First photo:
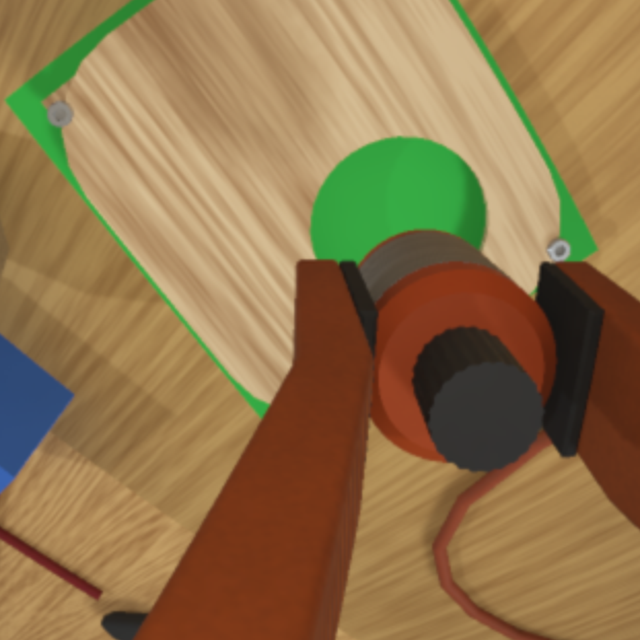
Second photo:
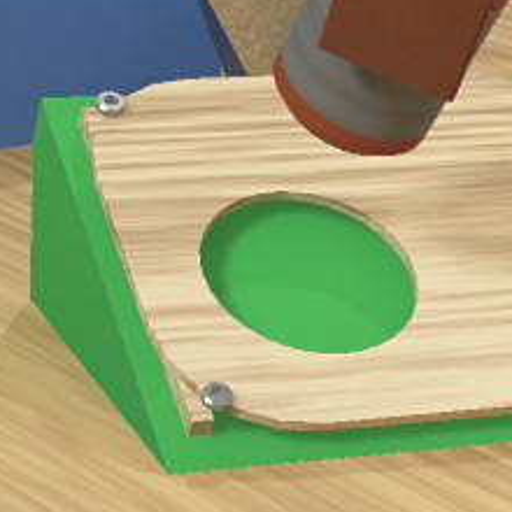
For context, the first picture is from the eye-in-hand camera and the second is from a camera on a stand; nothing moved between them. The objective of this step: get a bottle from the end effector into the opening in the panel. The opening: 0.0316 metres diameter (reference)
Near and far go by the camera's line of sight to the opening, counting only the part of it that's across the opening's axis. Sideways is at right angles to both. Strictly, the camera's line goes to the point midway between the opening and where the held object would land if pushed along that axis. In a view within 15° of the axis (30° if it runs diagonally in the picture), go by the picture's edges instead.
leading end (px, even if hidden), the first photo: [421, 303]
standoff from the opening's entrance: 26.8 mm
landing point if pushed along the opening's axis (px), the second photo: [295, 252]
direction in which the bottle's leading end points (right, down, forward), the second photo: [-0.35, 0.59, 0.73]
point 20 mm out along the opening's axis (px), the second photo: [346, 164]
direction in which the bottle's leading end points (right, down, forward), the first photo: [0.08, -0.23, 0.97]

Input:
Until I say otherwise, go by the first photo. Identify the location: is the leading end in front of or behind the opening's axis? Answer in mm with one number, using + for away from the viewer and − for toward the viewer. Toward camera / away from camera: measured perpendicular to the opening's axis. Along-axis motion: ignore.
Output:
1.1

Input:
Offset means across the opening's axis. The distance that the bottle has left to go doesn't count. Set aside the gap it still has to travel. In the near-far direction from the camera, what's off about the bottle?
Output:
It's too far from the camera.

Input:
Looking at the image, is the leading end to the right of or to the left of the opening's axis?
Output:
left

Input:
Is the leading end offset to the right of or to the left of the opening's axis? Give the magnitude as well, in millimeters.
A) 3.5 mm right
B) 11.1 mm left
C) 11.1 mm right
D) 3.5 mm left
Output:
D
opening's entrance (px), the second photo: [309, 270]
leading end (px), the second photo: [344, 107]
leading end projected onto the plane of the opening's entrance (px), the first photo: [387, 242]
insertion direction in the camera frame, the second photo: [-0.18, 0.60, 0.78]
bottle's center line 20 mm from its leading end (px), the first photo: [445, 345]
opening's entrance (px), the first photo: [401, 226]

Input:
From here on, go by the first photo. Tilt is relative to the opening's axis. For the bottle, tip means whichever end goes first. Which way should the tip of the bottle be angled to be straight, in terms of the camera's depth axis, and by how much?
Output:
Toward the camera, 10°

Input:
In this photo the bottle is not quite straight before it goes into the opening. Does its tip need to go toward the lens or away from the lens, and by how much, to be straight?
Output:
Toward the lens, 10°
